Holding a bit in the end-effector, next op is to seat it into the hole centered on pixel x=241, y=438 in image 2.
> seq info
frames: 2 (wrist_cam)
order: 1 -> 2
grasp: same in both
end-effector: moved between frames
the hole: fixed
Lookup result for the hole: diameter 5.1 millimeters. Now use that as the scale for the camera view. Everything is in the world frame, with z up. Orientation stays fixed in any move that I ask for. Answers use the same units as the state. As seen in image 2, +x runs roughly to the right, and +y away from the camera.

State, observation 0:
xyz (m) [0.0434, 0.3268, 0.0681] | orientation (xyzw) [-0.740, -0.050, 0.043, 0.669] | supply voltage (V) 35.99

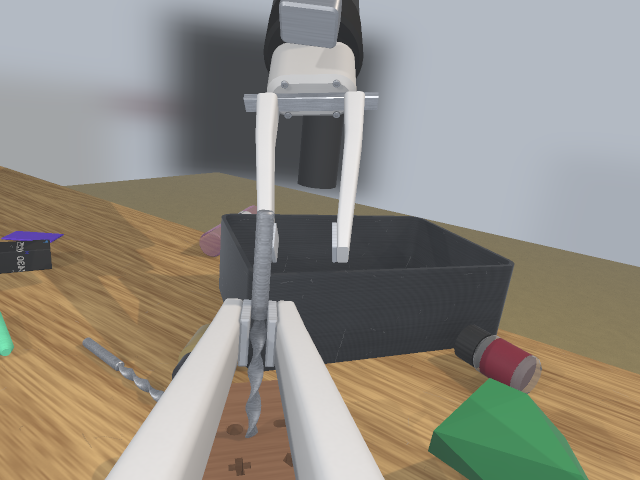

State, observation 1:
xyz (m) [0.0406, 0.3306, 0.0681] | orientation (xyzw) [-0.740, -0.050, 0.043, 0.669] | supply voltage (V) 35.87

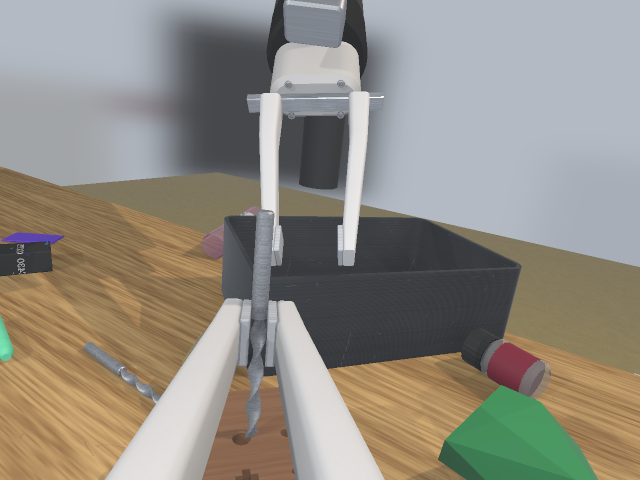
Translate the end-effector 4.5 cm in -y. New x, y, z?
[0.0406, 0.2856, 0.0681]
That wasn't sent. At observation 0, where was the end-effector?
[0.0434, 0.3268, 0.0681]
